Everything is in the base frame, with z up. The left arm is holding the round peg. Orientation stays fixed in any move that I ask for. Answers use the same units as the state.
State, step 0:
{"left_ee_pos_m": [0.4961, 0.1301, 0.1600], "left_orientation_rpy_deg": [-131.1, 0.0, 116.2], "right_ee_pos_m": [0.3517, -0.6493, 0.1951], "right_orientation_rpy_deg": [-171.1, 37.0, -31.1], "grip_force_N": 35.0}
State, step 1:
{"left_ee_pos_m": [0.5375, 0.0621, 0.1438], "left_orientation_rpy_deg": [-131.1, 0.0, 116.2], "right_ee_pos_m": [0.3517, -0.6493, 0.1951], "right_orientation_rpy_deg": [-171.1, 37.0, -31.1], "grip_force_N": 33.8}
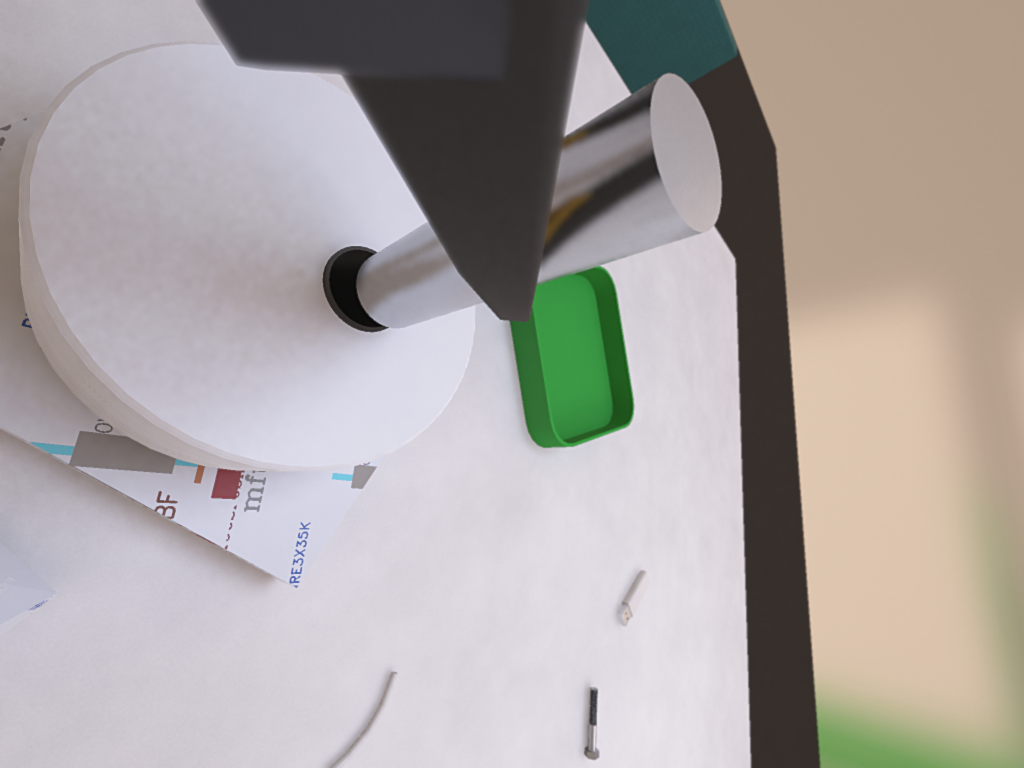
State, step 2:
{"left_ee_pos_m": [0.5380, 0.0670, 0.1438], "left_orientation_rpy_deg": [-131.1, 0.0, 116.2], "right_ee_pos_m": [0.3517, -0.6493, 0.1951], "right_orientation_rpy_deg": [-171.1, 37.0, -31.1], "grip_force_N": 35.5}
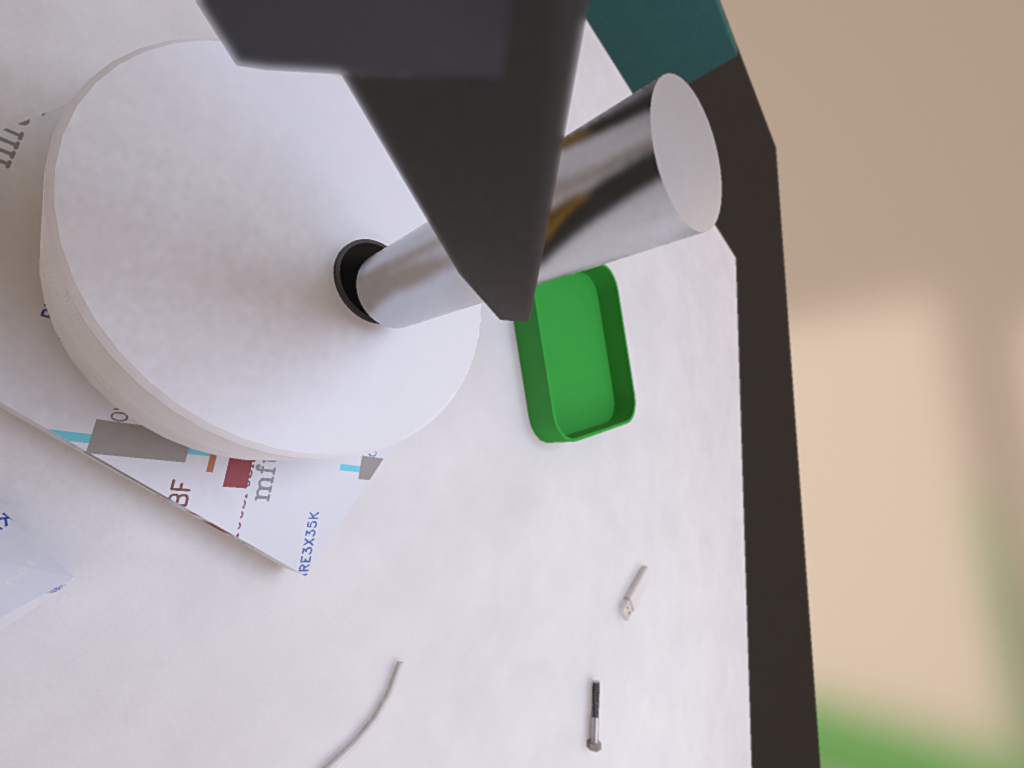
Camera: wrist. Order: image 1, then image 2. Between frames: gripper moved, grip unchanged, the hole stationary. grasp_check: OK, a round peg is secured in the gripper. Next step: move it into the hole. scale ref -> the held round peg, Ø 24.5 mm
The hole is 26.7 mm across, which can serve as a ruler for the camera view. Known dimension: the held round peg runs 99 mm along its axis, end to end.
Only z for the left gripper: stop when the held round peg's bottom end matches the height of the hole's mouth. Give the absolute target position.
[0.5380, 0.0670, 0.1327]

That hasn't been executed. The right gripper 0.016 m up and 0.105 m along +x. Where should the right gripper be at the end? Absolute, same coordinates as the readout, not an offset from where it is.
[0.4567, -0.6493, 0.2111]

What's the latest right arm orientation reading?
[-171.1, 37.0, -31.1]
